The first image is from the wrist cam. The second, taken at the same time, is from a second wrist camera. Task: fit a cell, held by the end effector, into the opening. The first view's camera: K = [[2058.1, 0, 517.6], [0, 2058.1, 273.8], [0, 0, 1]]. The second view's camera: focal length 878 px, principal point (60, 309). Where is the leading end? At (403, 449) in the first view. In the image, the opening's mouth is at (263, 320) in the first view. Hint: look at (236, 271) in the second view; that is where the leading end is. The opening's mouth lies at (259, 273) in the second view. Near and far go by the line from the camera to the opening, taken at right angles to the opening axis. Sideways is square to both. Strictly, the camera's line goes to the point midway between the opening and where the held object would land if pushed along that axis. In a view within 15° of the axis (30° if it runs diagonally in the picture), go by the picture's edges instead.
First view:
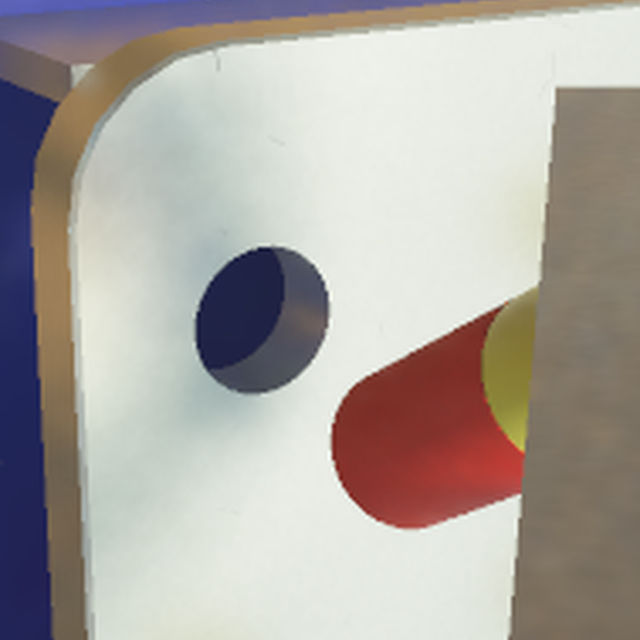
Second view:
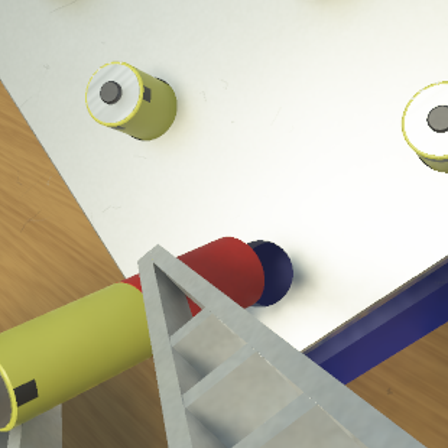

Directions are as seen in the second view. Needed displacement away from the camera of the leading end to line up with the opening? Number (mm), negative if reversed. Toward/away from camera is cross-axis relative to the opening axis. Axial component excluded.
3
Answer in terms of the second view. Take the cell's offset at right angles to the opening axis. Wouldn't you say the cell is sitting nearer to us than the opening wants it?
Yes
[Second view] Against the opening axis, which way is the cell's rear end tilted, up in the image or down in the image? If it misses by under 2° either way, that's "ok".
Down
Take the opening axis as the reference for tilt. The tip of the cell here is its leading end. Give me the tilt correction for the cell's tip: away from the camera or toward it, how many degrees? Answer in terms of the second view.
Away from the camera, 22°
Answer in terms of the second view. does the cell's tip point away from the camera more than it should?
no
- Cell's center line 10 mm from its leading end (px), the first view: (475, 417)
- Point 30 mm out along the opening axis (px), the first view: (501, 443)
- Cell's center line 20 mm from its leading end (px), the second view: (135, 318)
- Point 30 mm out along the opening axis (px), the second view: (193, 269)
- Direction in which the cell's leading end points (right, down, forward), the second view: [0.76, -0.33, 0.57]
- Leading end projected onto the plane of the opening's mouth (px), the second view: (278, 274)
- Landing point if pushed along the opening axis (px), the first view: (241, 359)
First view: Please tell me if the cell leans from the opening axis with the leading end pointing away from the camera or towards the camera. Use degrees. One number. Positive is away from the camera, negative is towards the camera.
20
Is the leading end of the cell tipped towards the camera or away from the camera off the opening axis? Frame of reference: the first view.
Away
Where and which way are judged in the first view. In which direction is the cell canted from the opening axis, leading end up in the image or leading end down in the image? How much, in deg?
22° down
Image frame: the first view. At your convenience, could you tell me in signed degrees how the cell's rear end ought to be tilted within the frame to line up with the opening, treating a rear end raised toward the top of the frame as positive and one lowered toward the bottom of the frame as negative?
-22°
